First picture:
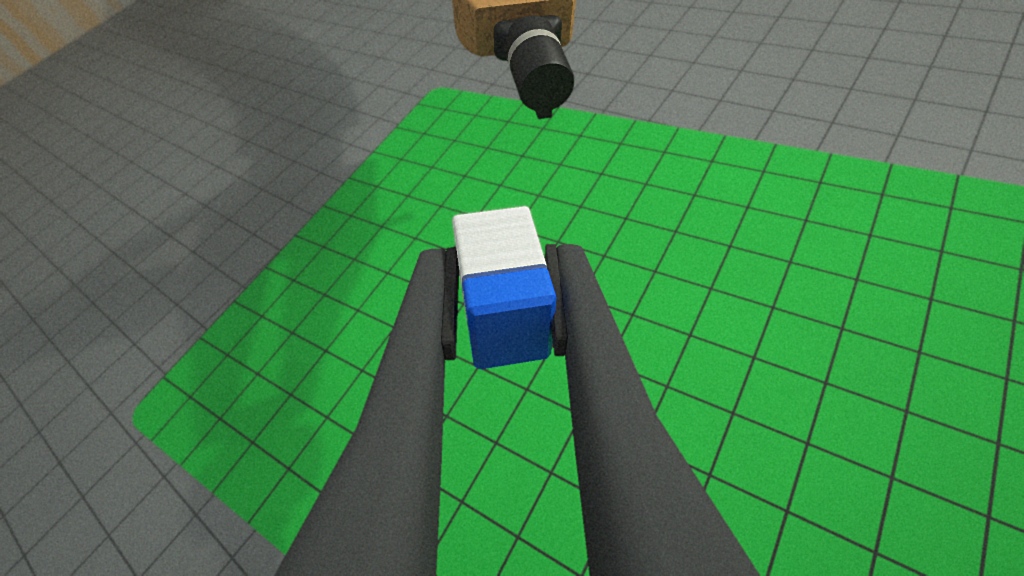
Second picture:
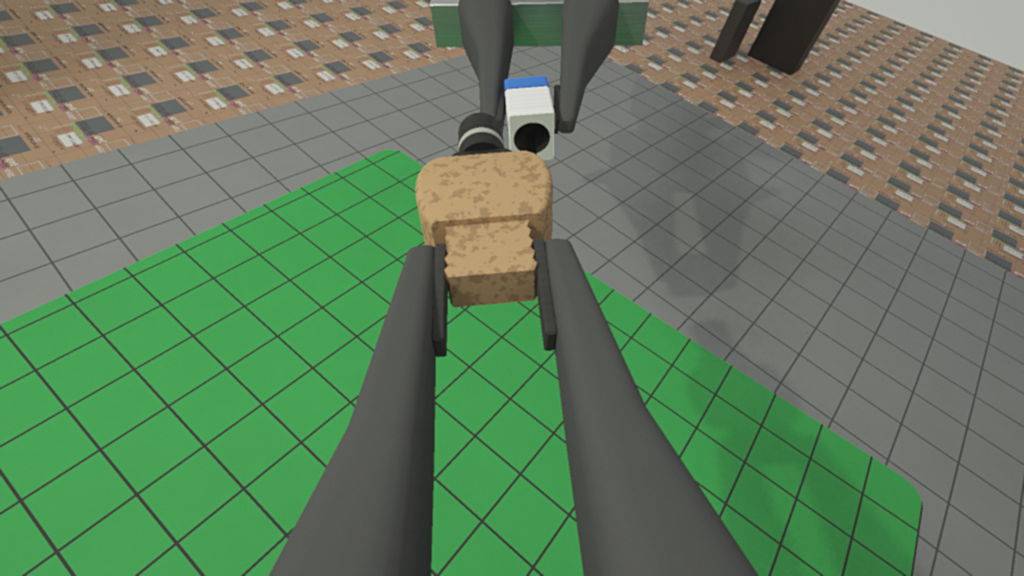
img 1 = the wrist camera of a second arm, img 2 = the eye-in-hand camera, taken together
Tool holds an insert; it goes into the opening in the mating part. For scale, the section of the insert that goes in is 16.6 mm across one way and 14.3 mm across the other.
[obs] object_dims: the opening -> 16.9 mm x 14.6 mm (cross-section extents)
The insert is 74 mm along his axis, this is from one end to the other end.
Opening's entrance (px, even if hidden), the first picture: [492, 244]
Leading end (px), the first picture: [547, 88]
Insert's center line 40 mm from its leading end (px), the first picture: [514, 3]
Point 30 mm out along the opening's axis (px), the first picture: [475, 169]
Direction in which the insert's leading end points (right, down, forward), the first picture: [0.20, 0.82, -0.53]
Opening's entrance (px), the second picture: [531, 138]
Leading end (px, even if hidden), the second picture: [480, 132]
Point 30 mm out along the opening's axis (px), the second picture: [539, 187]
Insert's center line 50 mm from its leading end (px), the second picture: [487, 223]
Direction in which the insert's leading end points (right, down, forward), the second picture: [-0.08, -0.68, 0.73]
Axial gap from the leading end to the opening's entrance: 28 mm
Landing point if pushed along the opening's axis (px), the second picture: [478, 87]
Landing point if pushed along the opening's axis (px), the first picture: [577, 155]
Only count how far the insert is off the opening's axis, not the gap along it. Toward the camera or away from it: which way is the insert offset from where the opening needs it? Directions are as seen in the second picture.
Toward
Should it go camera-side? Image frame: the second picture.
No.
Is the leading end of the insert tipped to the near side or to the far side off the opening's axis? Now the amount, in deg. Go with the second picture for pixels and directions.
Far side, 7°
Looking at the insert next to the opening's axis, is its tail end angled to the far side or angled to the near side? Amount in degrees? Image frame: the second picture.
Near side, 7°
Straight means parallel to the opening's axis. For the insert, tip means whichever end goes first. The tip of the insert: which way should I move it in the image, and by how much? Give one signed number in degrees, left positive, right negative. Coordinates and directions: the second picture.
-2°
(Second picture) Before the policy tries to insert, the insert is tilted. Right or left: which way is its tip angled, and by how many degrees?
Left, 2 degrees
